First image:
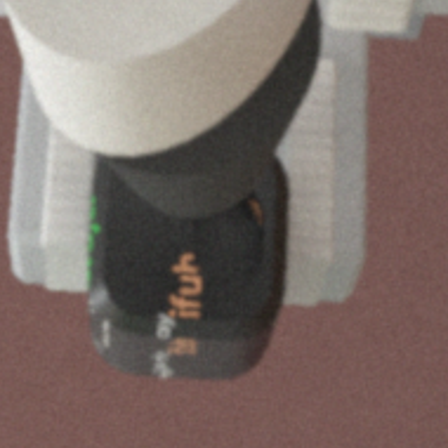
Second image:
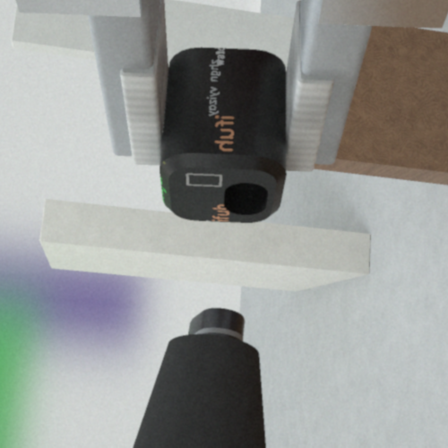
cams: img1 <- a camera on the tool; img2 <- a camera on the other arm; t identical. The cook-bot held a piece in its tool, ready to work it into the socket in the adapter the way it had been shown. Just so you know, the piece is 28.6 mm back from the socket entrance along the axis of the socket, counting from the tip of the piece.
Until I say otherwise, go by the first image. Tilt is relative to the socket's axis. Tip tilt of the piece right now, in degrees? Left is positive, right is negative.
-5°

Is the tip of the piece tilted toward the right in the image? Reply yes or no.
yes

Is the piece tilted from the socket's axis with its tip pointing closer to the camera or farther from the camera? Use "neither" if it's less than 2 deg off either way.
neither

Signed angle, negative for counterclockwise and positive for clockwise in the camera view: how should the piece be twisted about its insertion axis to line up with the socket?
-23°

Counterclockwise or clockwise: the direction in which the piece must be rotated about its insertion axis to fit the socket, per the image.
counterclockwise

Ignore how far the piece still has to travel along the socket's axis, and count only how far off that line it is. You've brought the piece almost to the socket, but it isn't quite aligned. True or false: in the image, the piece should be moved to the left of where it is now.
False

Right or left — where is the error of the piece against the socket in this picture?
Left

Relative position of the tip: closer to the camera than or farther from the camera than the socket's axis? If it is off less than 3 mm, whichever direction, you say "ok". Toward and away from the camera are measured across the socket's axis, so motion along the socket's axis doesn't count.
ok

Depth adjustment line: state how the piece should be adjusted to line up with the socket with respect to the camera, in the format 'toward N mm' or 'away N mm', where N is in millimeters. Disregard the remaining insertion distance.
toward 1.0 mm
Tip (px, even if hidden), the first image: (199, 158)
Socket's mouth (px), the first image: (228, 236)
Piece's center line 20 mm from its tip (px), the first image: (192, 99)
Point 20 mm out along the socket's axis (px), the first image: (237, 194)
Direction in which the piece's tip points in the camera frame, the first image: [0.08, 0.35, 0.93]
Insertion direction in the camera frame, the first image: [0.00, 0.33, 0.95]
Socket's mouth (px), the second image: (245, 199)
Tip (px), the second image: (217, 319)
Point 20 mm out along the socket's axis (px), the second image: (243, 283)
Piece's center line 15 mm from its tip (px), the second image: (207, 392)
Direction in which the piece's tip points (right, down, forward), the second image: [0.13, -0.87, 0.48]
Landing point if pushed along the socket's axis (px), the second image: (222, 195)
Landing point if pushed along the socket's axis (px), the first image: (191, 222)

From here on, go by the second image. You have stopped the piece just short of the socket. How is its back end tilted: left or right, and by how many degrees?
Left, 5°
